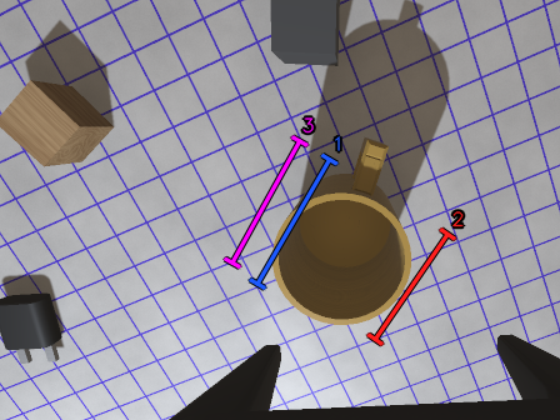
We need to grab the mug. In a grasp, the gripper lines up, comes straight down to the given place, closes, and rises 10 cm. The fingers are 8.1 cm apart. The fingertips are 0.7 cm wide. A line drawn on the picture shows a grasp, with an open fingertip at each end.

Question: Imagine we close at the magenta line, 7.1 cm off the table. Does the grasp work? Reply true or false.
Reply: false
